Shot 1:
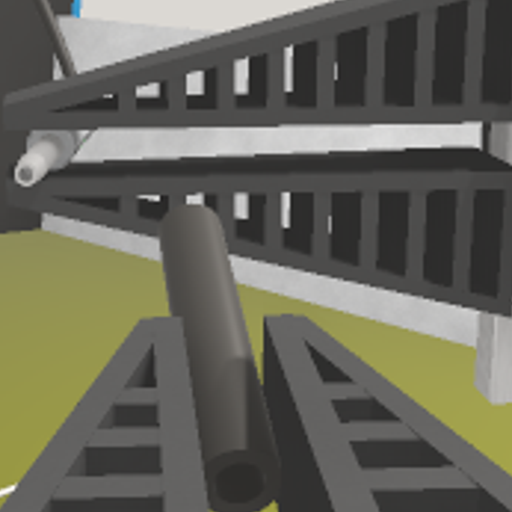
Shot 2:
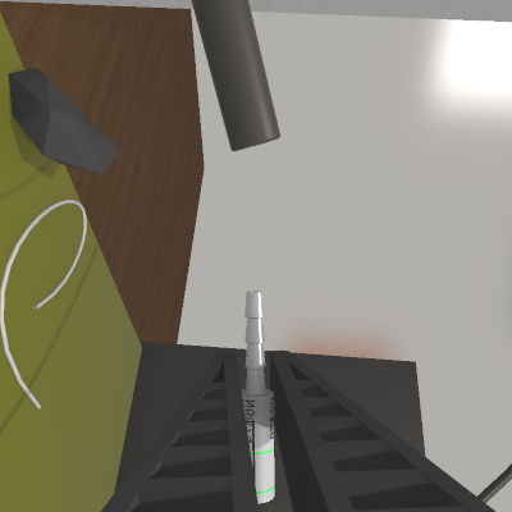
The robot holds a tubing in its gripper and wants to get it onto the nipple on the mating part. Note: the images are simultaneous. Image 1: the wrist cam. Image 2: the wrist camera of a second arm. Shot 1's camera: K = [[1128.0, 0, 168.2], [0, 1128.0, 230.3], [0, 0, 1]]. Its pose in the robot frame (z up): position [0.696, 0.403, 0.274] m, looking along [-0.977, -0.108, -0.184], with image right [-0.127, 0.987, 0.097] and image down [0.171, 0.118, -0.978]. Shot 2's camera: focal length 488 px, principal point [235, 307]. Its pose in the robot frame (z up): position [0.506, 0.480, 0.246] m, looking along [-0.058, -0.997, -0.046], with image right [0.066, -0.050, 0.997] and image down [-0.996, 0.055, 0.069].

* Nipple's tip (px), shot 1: [25, 174]
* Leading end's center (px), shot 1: [189, 230]
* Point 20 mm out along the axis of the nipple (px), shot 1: [2, 200]
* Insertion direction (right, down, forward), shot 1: [0.06, -0.26, 0.96]
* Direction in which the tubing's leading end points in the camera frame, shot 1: [-0.08, -0.50, 0.86]
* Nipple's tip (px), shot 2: [254, 291]
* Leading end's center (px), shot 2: [256, 144]
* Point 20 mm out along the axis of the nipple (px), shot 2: [253, 212]
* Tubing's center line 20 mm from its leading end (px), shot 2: [227, 29]
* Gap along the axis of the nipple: 30 mm
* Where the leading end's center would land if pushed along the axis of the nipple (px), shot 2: [257, 306]
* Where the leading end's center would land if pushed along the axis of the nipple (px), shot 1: [197, 186]
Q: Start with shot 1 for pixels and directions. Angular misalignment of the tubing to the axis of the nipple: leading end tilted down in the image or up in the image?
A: Up
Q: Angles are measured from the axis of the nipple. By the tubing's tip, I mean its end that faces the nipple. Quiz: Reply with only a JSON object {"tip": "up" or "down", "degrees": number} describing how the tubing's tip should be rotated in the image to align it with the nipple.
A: {"tip": "down", "degrees": 15}
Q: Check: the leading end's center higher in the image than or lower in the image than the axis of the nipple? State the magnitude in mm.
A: Lower, 2 mm
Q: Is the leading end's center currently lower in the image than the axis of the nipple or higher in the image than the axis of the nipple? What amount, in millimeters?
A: Lower, 2 mm
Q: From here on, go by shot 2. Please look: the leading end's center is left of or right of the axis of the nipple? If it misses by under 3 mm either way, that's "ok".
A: ok
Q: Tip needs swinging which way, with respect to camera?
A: Toward the camera.
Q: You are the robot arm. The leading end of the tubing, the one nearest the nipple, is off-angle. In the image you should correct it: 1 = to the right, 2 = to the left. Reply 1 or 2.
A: 2
